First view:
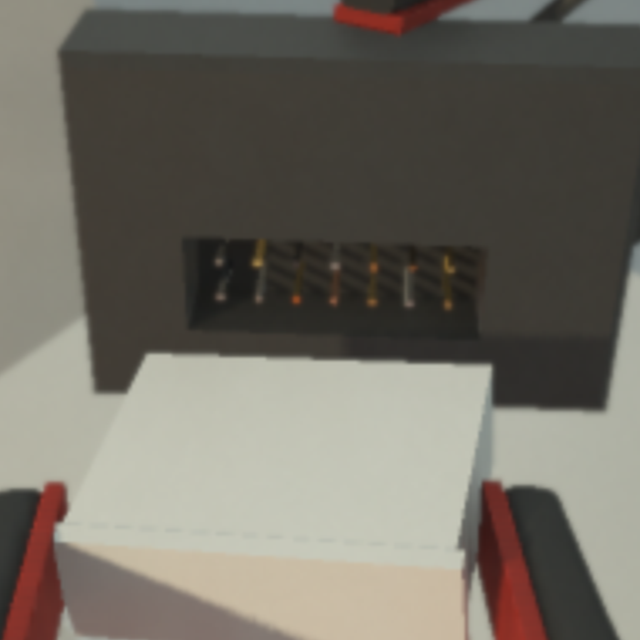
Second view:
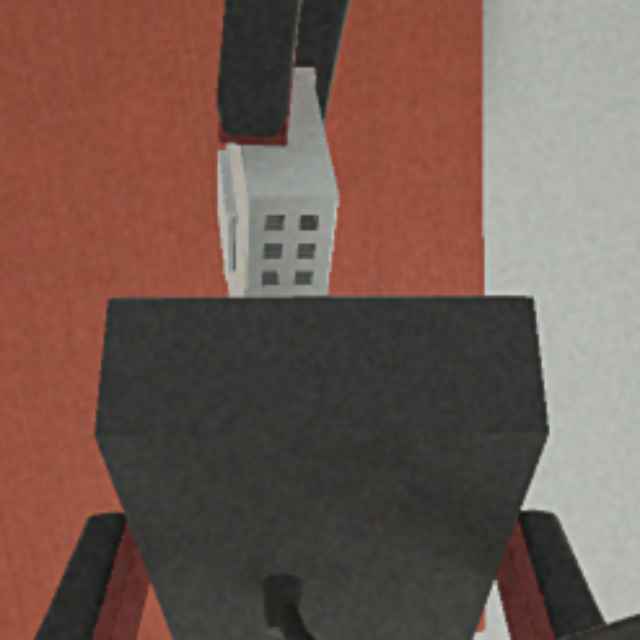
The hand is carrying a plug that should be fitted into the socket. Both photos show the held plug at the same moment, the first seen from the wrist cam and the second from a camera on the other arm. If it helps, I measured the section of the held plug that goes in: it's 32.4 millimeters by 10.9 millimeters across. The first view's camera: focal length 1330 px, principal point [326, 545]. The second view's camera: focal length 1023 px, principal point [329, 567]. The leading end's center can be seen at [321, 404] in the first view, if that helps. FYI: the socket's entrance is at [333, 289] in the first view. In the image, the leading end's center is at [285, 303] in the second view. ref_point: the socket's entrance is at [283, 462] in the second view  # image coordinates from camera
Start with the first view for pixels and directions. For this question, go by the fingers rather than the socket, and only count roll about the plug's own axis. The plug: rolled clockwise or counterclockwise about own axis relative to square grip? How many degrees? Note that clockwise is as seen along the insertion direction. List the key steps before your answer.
Across its leading end, its midline runs from [159, 397] to [493, 412]
Square in the fingers, that would run from [156, 380] to [492, 430]
So it's rolled about 7° counterclockwise
So: Counterclockwise, 7°
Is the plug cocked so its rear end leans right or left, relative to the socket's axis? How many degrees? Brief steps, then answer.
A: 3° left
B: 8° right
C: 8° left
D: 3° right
Leading end at [321, 404]
20 mm back along its center line: [273, 551]
If it were straight, that would be at [309, 531]
The difference has a component of 34.6 px left
At about 12.0 px/mm, that's 34.6 / 12.0 = 2.9 mm
Its rear end leans asin(2.9 / 20) = 8° that way, so its leading end points right
So: C
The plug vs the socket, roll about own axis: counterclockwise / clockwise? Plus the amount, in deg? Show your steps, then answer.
Across its leading end, its midline runs from [159, 397] to [493, 412]
Matched to the socket, that would run from [156, 383] to [492, 426]
So it's rolled about 6° counterclockwise
So: Counterclockwise, 6°
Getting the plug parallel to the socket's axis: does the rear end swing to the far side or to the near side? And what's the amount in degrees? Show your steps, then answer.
If it were straight, the plug would be seen about 31° from end-on
It's seen about 40° from end-on
Its rear end leans 40 - 31 = 9° to the far side, so its leading end points to the near side
So: Near side, 9°
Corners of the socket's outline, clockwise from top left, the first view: [181, 236], [488, 247], [479, 340], [186, 330]
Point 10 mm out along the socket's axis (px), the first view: [329, 333]
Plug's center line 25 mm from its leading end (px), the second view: [266, 184]
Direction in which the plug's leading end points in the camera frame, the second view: [0.13, 0.83, -0.55]
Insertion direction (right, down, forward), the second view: [0.01, 0.91, -0.42]
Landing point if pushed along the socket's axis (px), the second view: [283, 462]
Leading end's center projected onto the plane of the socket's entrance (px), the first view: [332, 289]
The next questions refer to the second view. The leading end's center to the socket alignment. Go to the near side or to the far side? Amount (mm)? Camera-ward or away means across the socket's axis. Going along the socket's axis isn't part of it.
Near side, 0.1 mm
